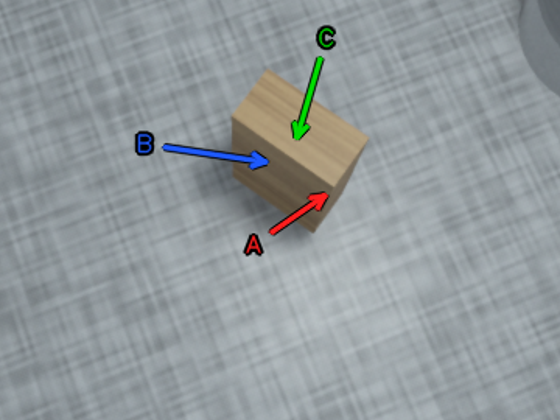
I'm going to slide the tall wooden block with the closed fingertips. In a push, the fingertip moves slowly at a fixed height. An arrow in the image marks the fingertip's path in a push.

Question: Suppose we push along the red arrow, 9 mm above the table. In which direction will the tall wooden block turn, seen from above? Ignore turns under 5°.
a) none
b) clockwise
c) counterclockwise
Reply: c
